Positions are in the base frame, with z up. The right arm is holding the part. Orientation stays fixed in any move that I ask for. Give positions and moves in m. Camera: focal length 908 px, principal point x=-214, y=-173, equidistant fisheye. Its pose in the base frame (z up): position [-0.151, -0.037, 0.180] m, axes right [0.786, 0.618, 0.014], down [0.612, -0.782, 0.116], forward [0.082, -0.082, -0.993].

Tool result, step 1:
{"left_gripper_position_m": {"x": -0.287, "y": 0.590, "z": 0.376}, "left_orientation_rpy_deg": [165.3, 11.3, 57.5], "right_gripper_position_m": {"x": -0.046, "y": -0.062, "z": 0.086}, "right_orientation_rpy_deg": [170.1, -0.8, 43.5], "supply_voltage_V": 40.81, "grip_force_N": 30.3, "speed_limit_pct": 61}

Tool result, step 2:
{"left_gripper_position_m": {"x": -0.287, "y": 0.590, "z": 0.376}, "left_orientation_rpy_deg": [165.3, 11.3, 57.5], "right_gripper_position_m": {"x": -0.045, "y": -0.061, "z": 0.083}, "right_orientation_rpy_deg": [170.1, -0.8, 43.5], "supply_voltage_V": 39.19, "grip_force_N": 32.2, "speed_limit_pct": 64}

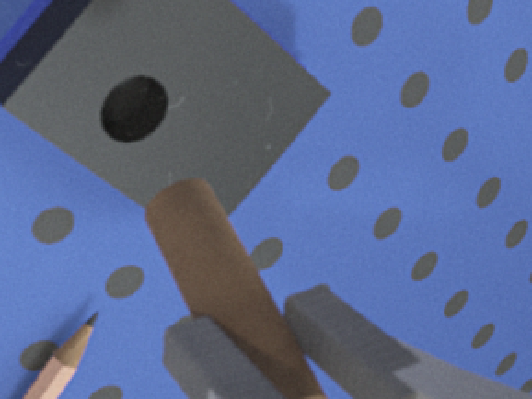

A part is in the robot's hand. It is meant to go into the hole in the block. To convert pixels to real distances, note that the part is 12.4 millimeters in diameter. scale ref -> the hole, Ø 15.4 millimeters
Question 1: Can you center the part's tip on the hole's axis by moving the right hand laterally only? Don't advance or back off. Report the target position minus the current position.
{"x": 0.005, "y": 0.005, "z": 0.000}
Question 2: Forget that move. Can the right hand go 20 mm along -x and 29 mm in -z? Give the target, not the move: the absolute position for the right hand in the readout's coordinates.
{"x": -0.065, "y": -0.061, "z": 0.054}
